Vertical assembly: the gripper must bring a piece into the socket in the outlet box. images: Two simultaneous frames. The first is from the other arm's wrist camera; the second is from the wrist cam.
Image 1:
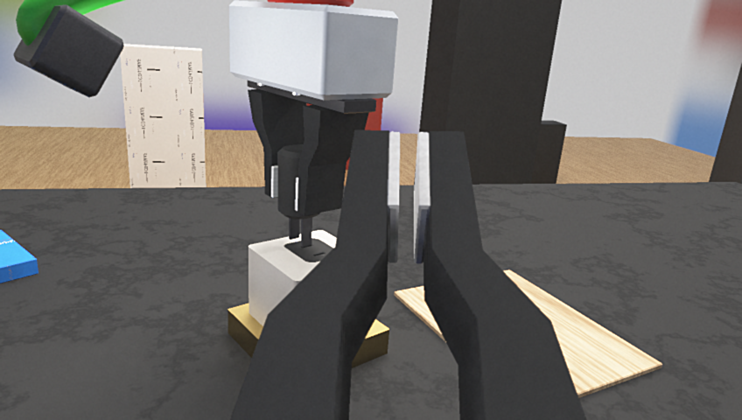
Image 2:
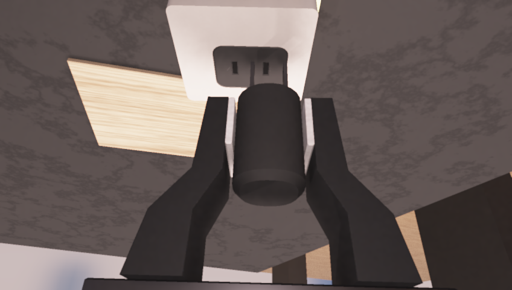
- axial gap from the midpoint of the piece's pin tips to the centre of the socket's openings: 2.6 mm

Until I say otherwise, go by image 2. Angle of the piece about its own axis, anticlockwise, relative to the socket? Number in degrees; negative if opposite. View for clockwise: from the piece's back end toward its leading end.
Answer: +1.1
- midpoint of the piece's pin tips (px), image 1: (300, 242)
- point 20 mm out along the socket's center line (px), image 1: (314, 216)
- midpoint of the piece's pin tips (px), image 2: (268, 66)
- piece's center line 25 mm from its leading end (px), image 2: (268, 117)
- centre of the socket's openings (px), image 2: (250, 68)
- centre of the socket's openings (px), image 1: (312, 249)

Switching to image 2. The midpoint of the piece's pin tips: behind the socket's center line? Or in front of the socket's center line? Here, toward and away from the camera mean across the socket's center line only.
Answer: in front
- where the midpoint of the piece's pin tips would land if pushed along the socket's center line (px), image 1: (299, 246)
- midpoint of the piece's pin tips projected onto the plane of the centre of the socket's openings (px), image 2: (268, 62)
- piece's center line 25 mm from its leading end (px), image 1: (300, 200)
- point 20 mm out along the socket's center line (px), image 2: (248, 107)

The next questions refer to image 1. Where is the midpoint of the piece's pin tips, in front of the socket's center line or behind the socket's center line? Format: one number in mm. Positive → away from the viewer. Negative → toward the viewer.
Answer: +4.1
